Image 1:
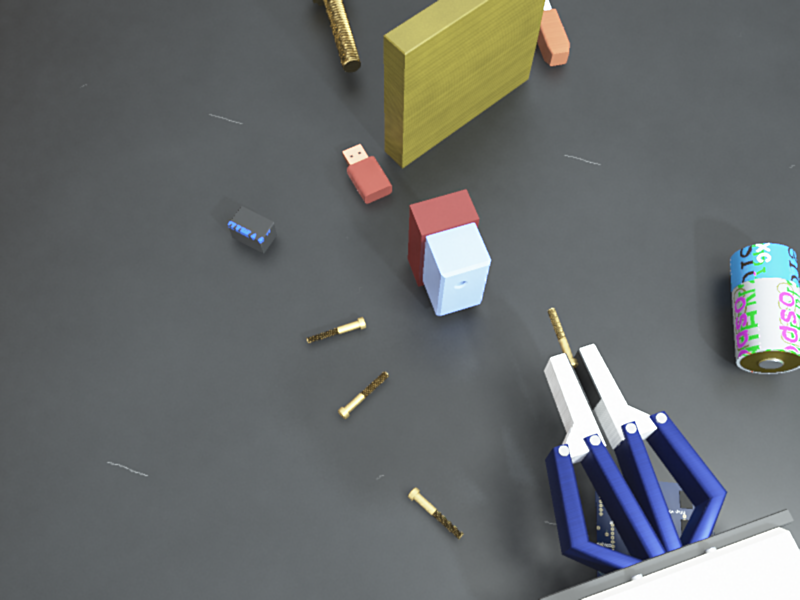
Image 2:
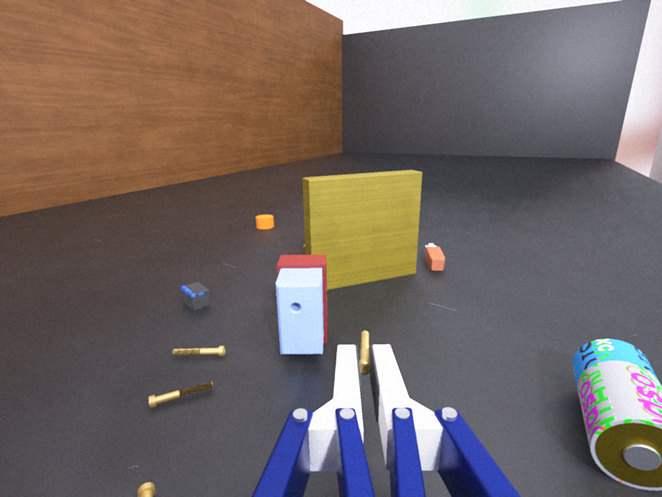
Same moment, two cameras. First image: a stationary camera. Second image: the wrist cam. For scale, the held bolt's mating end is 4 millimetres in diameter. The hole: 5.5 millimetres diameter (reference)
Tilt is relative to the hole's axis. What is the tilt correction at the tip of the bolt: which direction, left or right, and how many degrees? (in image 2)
Left, 6°
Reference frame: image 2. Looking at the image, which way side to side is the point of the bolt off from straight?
Right
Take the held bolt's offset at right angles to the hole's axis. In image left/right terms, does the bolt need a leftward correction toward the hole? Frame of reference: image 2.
Yes
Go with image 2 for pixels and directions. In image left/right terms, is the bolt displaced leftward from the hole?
No
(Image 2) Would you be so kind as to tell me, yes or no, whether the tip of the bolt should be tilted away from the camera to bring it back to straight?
No
